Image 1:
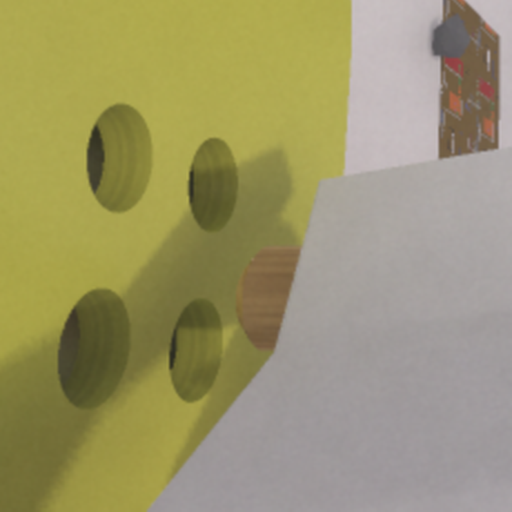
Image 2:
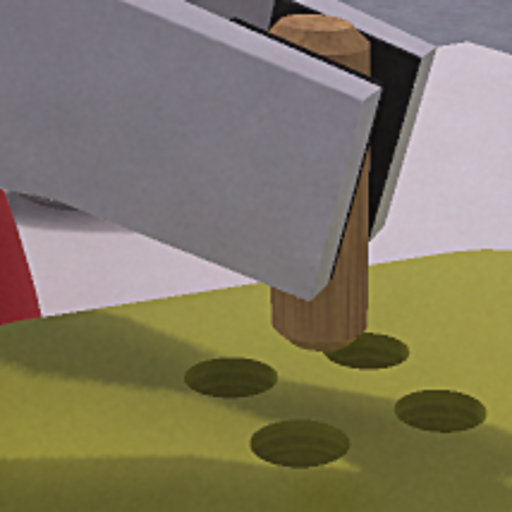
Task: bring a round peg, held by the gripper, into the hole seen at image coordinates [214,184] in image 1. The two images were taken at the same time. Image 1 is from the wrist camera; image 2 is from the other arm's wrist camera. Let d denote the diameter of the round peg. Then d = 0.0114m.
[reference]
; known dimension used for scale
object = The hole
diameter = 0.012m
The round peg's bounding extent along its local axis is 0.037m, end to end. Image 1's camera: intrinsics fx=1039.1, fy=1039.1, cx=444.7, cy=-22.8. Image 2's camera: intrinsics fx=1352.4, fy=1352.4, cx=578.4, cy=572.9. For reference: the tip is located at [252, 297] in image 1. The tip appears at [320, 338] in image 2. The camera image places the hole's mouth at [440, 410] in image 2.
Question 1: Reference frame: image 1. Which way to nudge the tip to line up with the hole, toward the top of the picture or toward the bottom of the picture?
up

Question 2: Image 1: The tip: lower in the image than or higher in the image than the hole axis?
lower

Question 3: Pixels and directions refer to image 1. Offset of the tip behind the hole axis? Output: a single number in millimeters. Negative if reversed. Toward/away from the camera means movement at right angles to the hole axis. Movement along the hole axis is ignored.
-7.4

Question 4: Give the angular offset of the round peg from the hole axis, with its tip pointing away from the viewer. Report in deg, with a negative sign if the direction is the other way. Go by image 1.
0.0

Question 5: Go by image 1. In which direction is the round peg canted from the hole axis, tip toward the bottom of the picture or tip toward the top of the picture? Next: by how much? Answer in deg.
0.0°
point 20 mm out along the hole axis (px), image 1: [358, 181]
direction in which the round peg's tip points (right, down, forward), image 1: [-0.95, 0.08, 0.31]
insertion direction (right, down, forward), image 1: [-0.95, 0.08, 0.31]
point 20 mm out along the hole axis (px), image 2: [447, 262]
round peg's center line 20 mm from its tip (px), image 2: [318, 175]
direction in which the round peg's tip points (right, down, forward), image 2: [-0.09, 0.83, 0.55]
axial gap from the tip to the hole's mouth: 10.2 mm
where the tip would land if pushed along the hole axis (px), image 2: [321, 412]
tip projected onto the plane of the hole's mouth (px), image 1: [175, 296]

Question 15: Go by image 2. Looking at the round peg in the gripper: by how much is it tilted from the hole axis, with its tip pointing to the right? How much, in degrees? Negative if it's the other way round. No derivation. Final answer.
0.0
